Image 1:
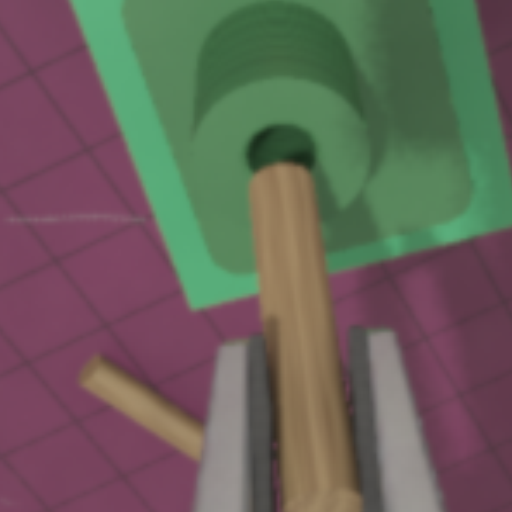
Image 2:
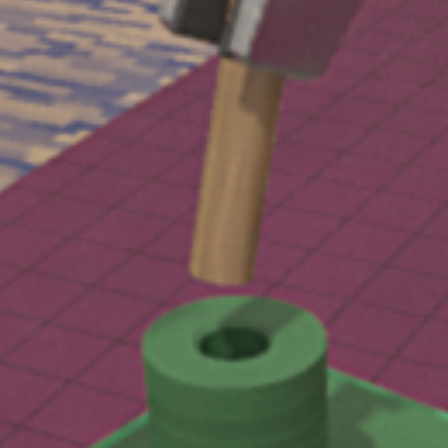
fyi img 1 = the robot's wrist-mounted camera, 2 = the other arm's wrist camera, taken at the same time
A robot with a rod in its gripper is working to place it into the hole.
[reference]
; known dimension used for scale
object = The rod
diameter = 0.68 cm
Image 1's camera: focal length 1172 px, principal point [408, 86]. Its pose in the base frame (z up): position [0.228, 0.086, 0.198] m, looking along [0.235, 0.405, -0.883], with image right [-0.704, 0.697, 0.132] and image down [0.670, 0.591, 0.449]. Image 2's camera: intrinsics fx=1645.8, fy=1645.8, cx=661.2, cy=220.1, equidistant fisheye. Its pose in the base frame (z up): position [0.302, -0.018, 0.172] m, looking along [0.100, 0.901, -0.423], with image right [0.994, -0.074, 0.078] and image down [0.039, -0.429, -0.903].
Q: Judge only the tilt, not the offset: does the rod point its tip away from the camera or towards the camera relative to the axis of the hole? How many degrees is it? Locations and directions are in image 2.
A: Towards, 10.6°
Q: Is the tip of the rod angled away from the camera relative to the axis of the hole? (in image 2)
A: No
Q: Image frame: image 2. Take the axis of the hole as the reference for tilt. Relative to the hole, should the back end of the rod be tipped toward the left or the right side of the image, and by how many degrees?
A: Toward the left side, 10.5 degrees
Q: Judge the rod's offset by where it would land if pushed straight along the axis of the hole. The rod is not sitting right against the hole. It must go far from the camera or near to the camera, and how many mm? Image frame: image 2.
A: Far from the camera, by 1 mm.
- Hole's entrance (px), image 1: [281, 158]
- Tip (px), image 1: [281, 187]
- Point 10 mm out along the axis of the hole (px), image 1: [285, 206]
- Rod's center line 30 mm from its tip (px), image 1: [314, 440]
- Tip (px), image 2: [221, 274]
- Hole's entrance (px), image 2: [234, 339]
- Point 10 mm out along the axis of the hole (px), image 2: [230, 255]
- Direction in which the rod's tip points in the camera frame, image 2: [-0.21, 0.96, 0.20]
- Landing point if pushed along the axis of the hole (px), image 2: [224, 345]
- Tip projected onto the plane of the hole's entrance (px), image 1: [278, 147]
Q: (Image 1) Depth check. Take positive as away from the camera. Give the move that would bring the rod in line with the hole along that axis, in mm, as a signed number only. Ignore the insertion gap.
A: +1
